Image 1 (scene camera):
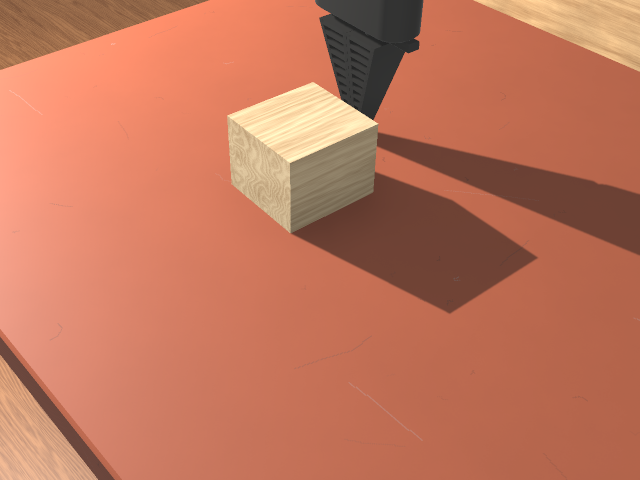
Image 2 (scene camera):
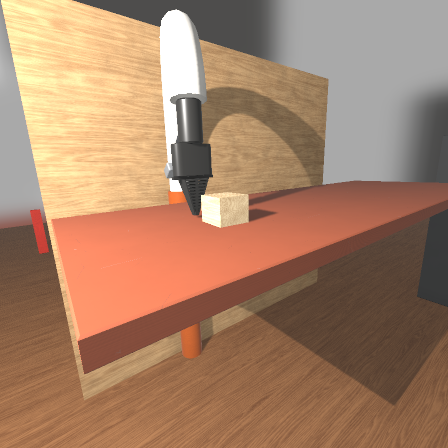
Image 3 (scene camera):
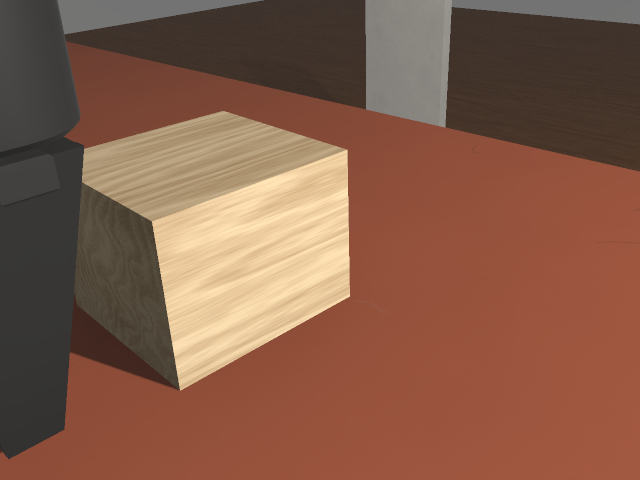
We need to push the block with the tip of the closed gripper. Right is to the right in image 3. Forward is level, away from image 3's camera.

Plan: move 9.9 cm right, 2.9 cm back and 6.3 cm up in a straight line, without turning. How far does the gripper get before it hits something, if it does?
All the way
